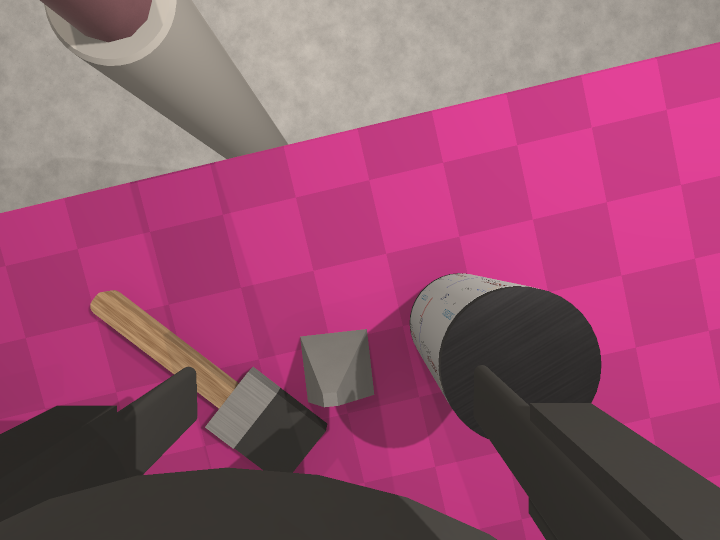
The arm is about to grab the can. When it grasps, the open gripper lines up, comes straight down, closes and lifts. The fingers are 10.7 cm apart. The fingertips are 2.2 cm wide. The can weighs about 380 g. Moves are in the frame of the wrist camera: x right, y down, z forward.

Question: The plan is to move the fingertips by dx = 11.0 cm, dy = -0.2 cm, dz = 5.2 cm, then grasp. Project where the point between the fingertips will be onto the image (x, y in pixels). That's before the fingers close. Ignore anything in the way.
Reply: [551, 356]

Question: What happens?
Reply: A finger hits the can on the way in.
